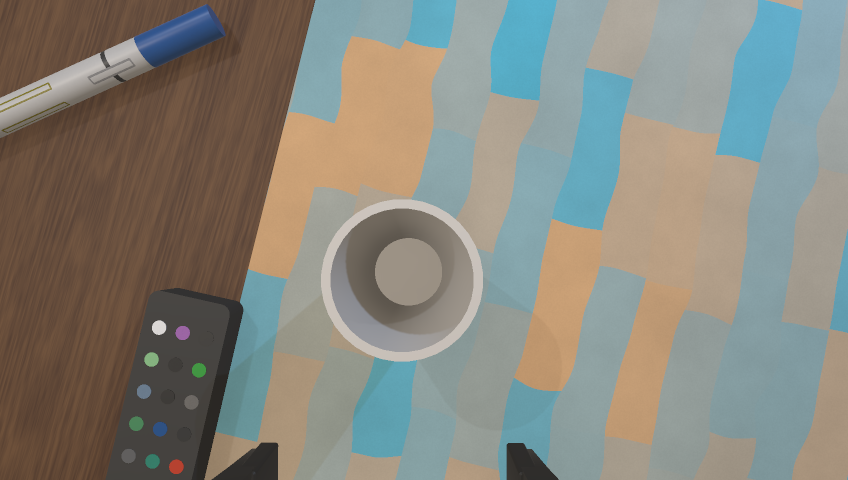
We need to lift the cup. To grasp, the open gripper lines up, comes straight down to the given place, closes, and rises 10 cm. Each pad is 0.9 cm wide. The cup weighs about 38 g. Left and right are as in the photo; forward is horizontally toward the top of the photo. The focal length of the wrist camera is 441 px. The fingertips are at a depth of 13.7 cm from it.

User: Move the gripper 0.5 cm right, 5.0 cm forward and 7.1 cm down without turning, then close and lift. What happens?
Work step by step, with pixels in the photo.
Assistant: Open fingertips: (338, 284) and (487, 285)
Their height above the table: 2.5 cm
Way in: clear.
The fingers overlap it by 4.6 cm from their tips.
Width at the pads: 5.7 cm
Once gripped, the pads press on it head-on.
Weight: about 38 g
Center of mass: (406, 274), 0.5 cm horizontally from the middle of where it's gripped
The pads can hold that.
Answer: It's held firmly, and lifts cleanly.

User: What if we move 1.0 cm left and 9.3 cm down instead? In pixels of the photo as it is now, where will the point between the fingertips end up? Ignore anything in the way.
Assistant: (385, 377)

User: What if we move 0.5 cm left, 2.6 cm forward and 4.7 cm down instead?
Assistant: (388, 345)

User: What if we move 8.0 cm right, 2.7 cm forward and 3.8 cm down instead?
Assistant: (599, 348)

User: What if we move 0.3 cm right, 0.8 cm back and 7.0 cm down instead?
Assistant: (409, 407)

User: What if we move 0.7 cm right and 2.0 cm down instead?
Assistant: (415, 434)

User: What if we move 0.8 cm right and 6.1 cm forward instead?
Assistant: (418, 265)

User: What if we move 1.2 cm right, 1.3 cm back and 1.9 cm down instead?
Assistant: (430, 475)
